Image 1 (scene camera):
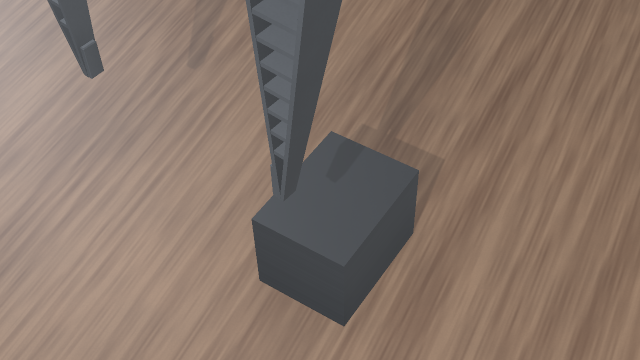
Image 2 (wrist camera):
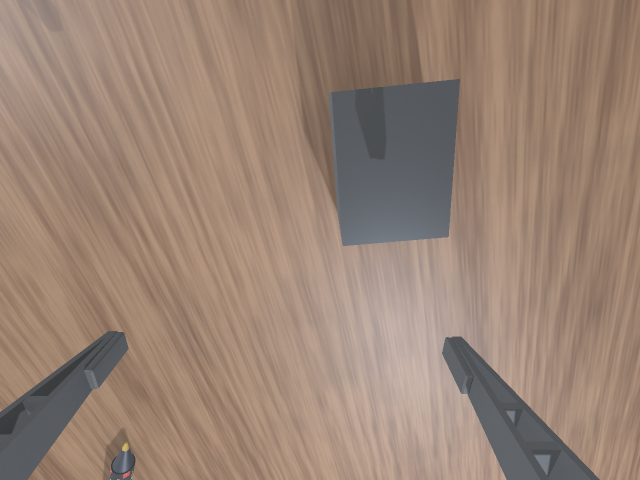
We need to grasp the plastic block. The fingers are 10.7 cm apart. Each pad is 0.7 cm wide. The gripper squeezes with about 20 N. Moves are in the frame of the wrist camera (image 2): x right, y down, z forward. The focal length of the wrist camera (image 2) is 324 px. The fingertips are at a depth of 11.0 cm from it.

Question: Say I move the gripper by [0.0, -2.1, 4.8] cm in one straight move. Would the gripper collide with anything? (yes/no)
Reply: no
